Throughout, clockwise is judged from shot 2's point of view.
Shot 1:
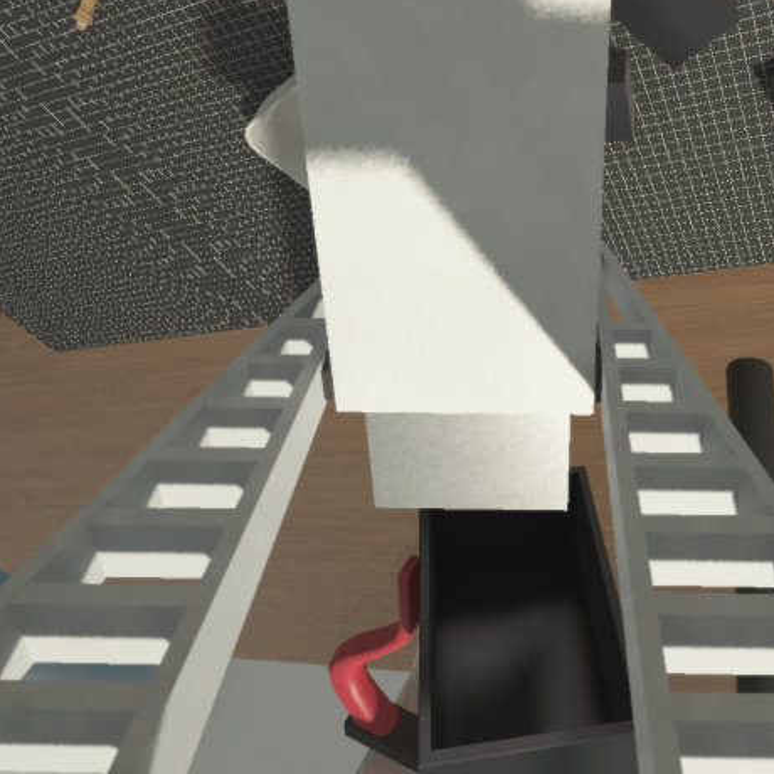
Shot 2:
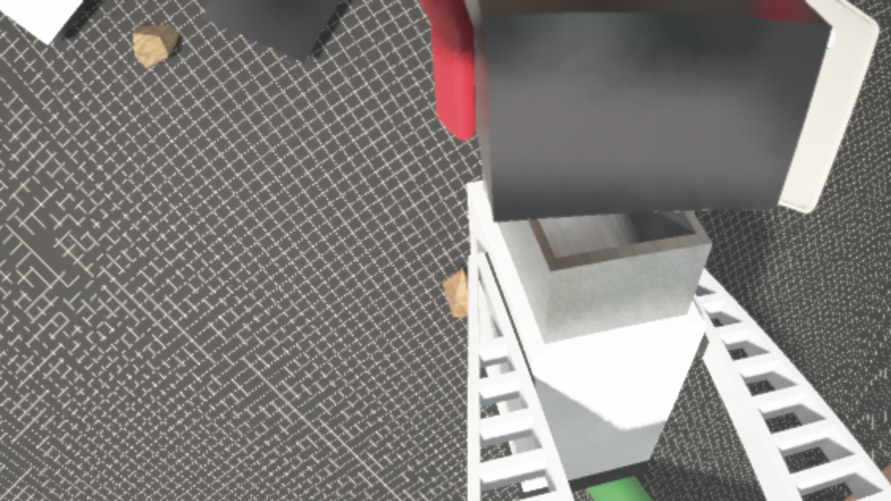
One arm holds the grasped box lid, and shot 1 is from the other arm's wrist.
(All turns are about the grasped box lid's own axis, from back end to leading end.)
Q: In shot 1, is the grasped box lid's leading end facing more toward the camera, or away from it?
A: Toward
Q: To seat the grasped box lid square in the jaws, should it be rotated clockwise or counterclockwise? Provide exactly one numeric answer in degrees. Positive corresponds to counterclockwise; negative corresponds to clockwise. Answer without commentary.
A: 30
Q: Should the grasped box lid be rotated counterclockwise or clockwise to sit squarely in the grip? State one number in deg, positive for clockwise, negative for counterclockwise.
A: -30
